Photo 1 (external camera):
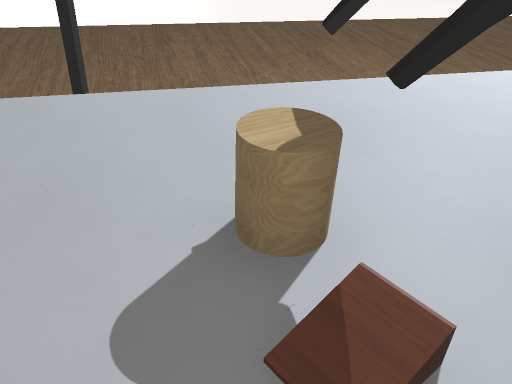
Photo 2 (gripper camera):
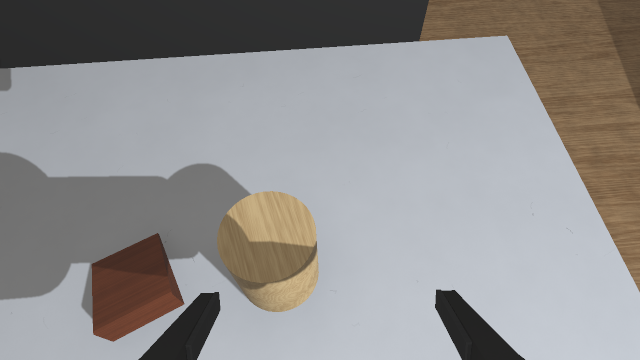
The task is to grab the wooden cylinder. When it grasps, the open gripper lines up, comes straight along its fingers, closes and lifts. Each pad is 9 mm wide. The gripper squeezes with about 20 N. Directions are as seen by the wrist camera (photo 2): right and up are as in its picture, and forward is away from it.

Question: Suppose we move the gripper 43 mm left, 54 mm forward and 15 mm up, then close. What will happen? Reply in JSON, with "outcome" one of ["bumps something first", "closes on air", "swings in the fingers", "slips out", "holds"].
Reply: {"outcome": "holds"}
